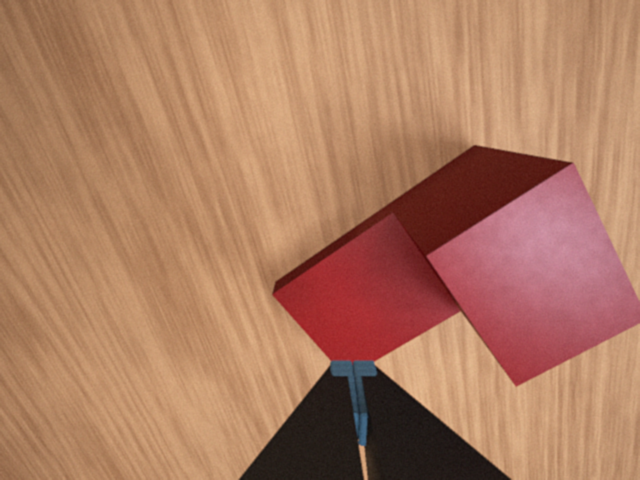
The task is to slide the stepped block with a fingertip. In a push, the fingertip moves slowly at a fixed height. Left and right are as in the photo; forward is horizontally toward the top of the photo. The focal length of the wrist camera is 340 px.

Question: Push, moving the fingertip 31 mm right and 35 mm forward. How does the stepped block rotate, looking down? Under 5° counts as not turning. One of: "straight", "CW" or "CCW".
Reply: CW

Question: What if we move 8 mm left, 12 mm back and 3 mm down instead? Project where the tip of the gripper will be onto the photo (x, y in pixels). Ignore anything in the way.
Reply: (324, 397)

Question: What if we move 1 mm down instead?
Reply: (351, 372)
